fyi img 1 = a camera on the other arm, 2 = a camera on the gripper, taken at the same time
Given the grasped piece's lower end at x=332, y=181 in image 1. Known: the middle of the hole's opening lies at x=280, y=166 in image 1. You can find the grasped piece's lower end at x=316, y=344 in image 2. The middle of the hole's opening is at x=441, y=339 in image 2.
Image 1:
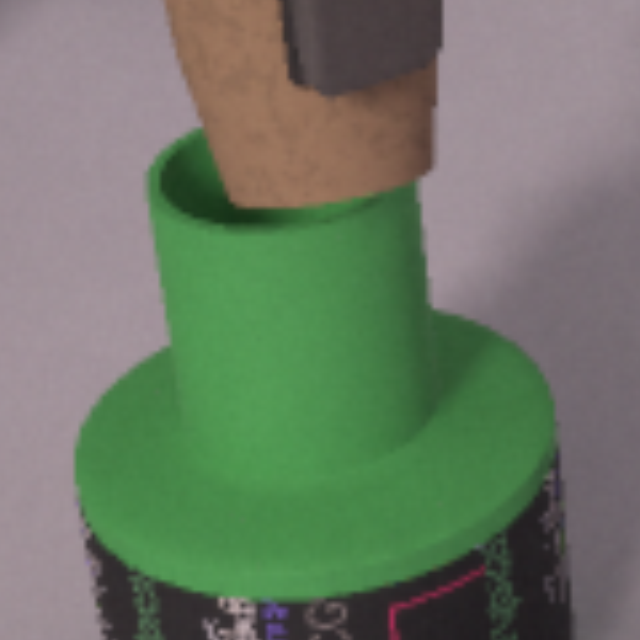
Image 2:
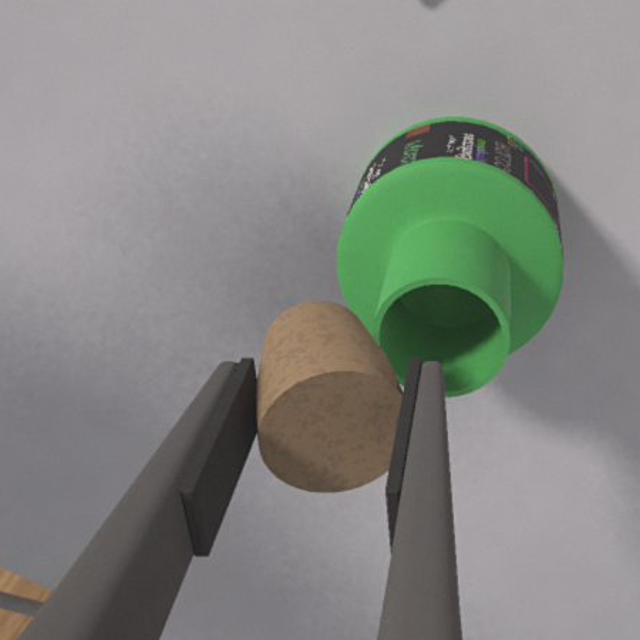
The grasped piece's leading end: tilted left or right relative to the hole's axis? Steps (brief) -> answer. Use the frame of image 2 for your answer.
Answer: Leading end at x=316, y=344
20 mm back along its center line: x=330, y=405
If it were straight, that would be at x=296, y=401
The difference has a component of 34.1 px right
At about 5.76 px/mm, that's 34.1 / 5.76 = 5.9 mm
Its rear end leans asin(5.9 / 20) = 17° that way, so its leading end points left
Answer: Left
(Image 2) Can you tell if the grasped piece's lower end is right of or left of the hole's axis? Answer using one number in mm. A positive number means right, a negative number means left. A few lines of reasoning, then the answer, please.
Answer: Leading end at x=316, y=344, hole at x=441, y=339
Gap along the axis ≈ 9.9 mm
Pushed straight in, it lands at x=324, y=320
Its miss has a component of 117.7 px left
Scale that way ≈ 4.96 px/mm
Offset = 117.7 / 4.96 = 23.7 mm
Answer: -23.7
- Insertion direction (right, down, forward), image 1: [0.08, 0.90, 0.44]
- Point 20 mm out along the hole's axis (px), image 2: x=434, y=392
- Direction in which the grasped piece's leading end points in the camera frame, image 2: [-0.29, -0.55, 0.78]
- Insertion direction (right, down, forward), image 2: [0.00, -0.51, 0.86]
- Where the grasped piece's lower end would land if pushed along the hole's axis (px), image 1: x=343, y=271
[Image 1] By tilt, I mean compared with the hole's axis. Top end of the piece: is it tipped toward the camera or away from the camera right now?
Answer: away
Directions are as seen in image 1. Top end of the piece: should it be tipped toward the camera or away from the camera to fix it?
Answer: toward
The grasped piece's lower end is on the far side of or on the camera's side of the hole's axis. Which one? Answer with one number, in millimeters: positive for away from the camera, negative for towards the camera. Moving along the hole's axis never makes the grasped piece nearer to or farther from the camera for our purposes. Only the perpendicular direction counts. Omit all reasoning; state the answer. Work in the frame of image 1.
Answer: -23.3
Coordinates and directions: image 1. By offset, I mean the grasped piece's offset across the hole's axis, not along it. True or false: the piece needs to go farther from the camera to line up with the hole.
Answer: True
